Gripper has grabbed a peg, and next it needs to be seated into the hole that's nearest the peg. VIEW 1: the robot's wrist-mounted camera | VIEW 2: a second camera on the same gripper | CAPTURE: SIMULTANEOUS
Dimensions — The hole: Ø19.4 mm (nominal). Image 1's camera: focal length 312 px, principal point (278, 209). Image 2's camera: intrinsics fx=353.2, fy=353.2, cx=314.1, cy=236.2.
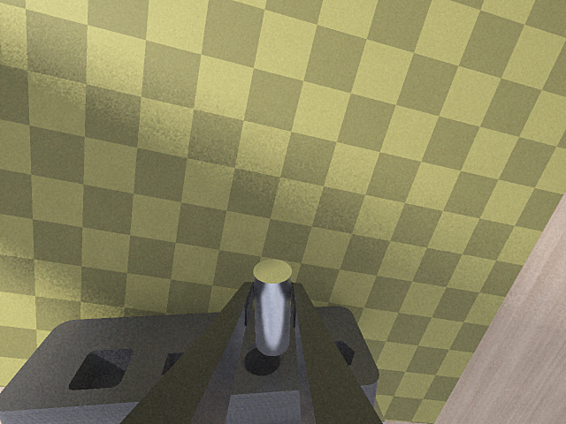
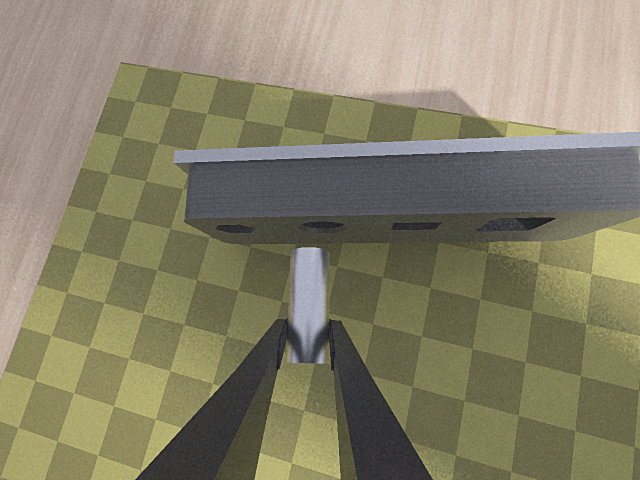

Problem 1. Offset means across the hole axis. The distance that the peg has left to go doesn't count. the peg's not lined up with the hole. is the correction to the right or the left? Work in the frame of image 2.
to the right
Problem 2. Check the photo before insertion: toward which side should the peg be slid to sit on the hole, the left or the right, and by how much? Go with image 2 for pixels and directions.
The right, 6 mm
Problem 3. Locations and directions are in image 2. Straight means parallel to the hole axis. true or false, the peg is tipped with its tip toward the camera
false
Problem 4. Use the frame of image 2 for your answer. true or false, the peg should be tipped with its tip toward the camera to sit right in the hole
true
